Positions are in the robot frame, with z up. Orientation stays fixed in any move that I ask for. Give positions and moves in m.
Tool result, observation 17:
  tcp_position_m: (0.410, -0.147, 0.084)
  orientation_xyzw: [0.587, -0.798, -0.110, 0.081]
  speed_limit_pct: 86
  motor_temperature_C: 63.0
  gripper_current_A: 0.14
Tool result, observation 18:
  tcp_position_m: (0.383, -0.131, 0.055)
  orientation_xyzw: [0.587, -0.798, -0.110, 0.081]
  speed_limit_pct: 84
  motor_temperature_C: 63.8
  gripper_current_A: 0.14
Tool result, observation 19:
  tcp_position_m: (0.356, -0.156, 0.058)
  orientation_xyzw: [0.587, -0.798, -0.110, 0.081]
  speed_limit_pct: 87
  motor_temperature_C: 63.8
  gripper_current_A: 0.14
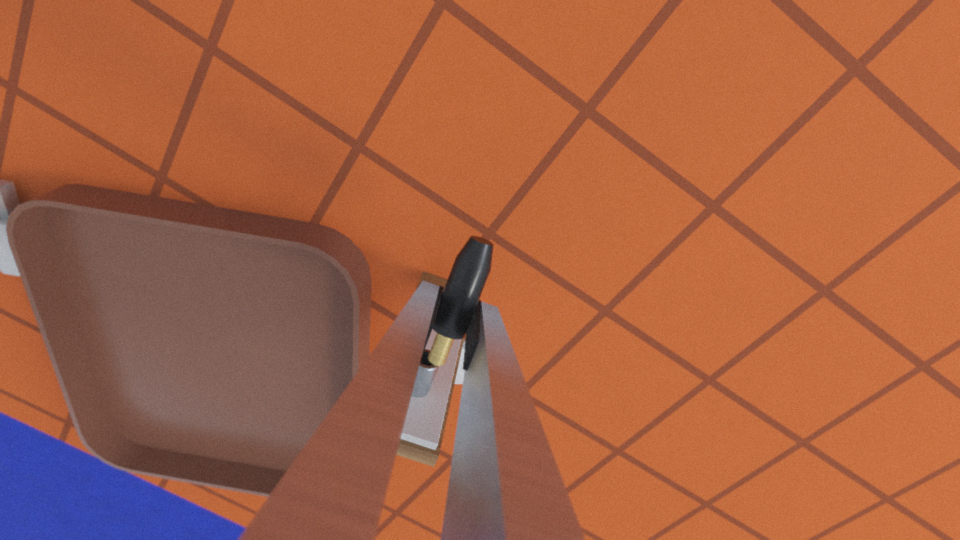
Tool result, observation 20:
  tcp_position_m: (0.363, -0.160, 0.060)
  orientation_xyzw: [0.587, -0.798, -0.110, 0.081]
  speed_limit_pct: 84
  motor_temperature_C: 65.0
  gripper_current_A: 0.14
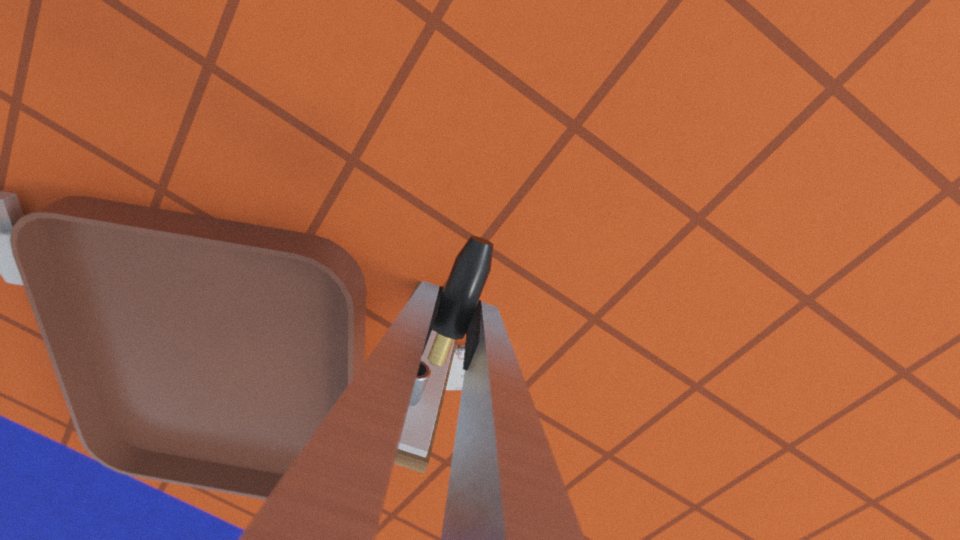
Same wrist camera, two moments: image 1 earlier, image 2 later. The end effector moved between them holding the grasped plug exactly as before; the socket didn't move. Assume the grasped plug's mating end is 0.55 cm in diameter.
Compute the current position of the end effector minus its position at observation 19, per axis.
(0.007, -0.004, 0.002)

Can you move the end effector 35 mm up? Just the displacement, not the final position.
(0.000, 0.000, 0.035)
